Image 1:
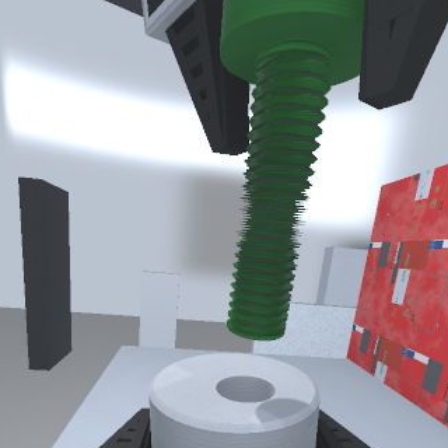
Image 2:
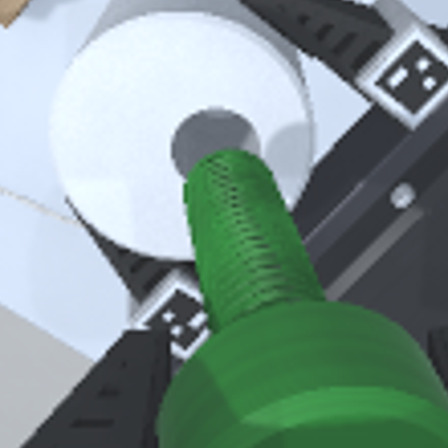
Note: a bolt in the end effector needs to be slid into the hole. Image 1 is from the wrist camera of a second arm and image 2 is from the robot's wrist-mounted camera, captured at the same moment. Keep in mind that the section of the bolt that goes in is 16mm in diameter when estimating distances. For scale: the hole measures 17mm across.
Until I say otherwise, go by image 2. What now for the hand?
Swing the bolt's rear end 8° to the left, pivoting on its tip. Move the bolt 2.7 mm to the left. Then guide it straight in.
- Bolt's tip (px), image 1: (255, 329)
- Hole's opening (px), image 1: (245, 388)
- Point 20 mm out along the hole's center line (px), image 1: (247, 320)
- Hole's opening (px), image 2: (215, 150)
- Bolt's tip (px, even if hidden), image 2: (229, 189)
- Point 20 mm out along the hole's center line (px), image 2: (213, 196)
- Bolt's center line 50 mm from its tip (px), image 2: (285, 376)
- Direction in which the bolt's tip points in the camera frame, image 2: [-0.14, -0.31, 0.94]
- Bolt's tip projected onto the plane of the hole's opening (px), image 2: (230, 149)
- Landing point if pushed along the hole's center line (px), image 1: (252, 391)
